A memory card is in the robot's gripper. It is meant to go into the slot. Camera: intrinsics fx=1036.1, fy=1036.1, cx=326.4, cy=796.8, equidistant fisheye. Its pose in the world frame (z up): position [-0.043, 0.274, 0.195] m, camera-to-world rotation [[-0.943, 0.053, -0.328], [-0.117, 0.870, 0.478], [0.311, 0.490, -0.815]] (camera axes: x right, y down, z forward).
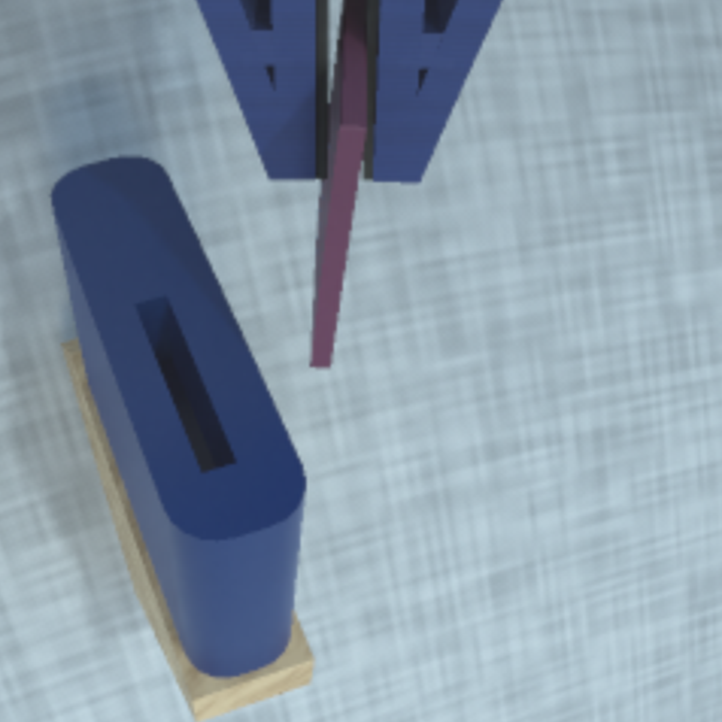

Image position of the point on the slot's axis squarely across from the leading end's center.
[178, 324]
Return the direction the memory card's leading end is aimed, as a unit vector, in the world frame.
[-0.22, 0.69, -0.69]
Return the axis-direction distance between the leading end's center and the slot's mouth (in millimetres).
10 mm
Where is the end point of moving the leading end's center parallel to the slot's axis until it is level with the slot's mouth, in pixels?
[317, 339]
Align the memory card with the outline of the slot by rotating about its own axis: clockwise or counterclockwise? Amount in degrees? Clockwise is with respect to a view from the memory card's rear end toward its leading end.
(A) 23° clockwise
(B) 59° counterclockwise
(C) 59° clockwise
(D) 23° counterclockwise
D
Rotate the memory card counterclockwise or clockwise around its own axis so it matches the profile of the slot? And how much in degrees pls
Counterclockwise, 23°
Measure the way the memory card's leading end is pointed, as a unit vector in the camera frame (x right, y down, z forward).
[-0.08, 0.25, 0.96]
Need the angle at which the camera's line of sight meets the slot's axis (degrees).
37°
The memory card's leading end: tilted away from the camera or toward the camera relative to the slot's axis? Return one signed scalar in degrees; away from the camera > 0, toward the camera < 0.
0
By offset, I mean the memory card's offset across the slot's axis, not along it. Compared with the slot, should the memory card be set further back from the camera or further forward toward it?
Further forward
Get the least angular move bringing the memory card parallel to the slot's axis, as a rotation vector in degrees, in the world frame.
[0, 0, 1]
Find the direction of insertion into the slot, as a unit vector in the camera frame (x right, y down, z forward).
[-0.07, 0.24, 0.97]
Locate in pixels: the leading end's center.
[323, 284]
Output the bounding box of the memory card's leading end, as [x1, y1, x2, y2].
[309, 210, 335, 370]
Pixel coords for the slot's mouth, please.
[182, 378]
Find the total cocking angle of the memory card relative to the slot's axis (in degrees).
1°
